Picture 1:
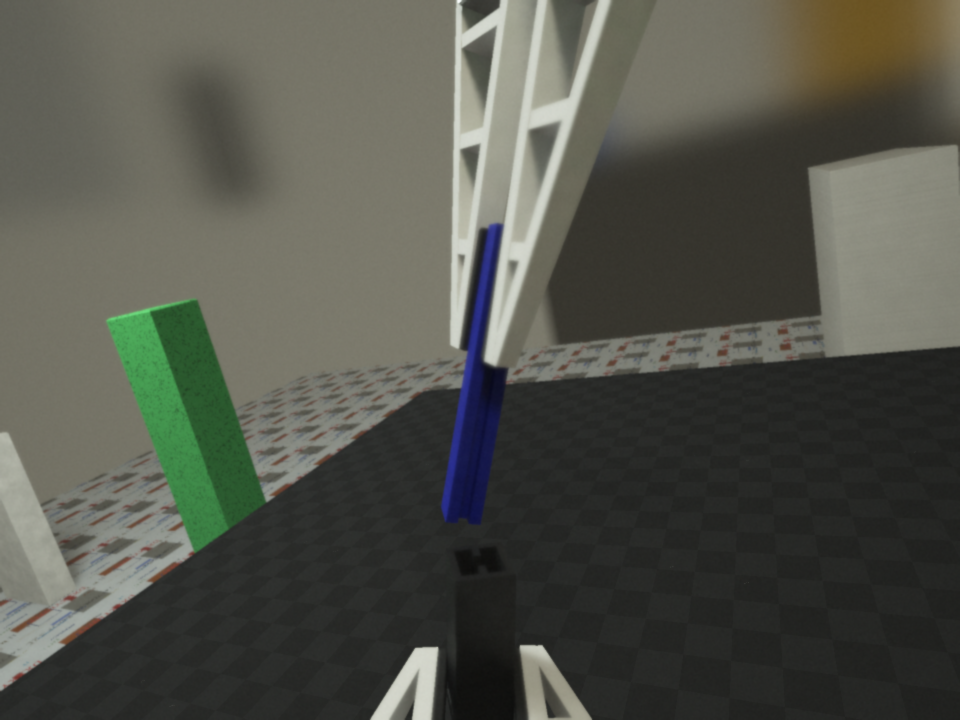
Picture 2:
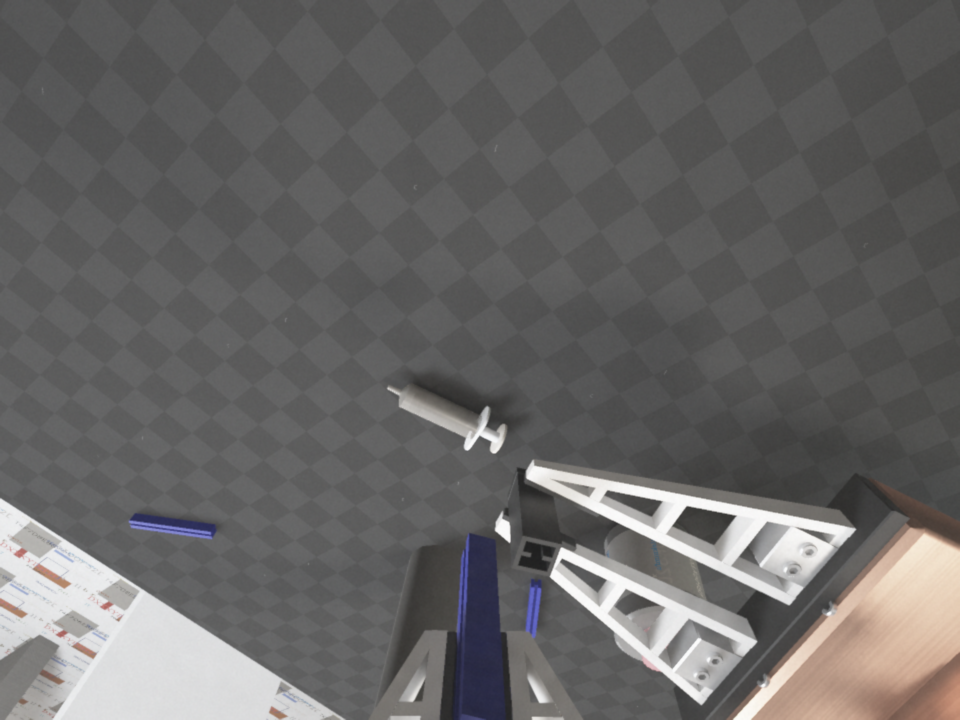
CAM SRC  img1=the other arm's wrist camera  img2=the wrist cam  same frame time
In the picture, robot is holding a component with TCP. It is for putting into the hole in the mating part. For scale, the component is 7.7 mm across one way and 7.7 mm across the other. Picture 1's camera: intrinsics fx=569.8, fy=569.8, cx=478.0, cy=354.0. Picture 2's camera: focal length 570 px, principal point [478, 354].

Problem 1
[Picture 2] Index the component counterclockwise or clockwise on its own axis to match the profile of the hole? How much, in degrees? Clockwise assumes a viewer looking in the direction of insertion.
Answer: 1° counterclockwise
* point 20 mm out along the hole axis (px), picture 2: [543, 611]
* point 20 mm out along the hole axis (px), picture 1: [479, 464]
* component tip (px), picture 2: [478, 548]
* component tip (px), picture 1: [460, 515]
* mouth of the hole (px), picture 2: [536, 556]
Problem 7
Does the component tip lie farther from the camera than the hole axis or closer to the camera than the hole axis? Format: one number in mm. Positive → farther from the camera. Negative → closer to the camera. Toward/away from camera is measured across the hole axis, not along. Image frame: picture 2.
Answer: -4
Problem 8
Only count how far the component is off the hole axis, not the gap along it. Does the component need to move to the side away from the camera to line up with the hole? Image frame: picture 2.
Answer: Yes
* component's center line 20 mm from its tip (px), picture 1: [475, 429]
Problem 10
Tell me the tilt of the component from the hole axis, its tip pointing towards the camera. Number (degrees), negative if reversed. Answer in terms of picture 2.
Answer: -10
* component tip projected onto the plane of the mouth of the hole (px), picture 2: [478, 546]
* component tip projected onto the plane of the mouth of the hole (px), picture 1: [460, 519]
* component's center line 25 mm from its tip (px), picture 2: [478, 602]
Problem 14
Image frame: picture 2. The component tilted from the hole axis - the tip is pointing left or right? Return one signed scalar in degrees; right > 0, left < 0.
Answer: -1
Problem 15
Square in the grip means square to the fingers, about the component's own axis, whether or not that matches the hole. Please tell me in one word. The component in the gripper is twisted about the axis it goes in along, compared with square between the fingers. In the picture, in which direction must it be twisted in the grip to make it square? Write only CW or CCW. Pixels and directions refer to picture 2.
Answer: CCW
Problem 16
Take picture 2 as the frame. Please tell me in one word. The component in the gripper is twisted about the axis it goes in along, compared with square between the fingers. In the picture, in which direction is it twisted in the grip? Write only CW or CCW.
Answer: CW
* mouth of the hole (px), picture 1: [479, 560]
